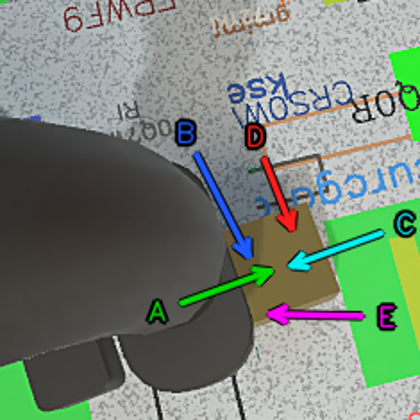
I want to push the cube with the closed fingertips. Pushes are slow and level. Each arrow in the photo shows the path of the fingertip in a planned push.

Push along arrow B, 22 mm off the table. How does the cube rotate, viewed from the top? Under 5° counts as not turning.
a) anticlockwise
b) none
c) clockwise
a
